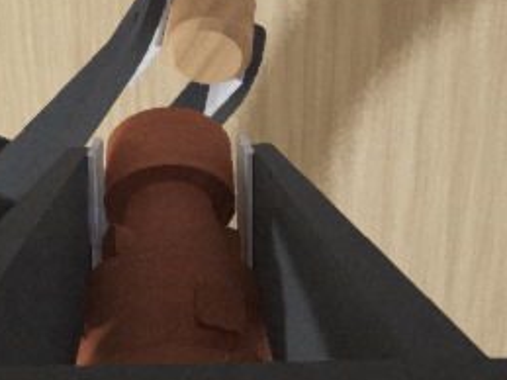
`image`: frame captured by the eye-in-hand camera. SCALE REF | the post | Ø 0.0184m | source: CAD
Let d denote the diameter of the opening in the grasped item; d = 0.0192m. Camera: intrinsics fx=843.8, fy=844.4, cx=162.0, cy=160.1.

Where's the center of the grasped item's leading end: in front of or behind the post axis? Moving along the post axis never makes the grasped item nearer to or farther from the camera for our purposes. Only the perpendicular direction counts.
behind

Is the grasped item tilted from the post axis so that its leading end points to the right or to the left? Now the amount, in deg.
7° left
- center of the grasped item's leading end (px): [168, 150]
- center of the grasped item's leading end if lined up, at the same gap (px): [197, 144]
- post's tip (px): [207, 58]
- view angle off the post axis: 41°
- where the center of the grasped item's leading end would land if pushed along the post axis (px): [181, 64]
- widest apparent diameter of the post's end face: 69 px
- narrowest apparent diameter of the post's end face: 52 px
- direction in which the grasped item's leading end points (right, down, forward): [-0.01, -0.74, 0.67]
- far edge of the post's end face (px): [203, 82]
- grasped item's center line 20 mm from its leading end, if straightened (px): [156, 233]
